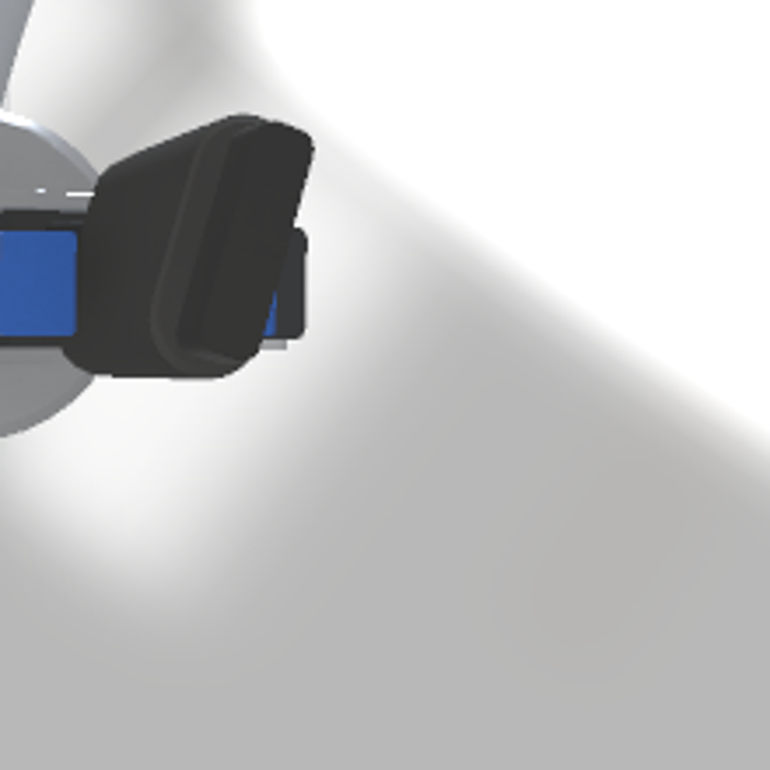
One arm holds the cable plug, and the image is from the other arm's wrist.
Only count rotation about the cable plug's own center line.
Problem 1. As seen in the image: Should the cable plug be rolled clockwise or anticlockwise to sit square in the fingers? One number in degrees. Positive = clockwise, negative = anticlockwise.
-17.2
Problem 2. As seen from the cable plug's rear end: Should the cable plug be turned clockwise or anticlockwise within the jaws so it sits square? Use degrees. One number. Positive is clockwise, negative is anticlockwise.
+17.2
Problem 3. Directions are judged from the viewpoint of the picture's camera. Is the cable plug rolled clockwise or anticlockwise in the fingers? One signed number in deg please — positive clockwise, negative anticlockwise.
+17.2
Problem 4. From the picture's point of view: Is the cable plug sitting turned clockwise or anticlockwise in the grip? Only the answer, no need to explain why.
Clockwise
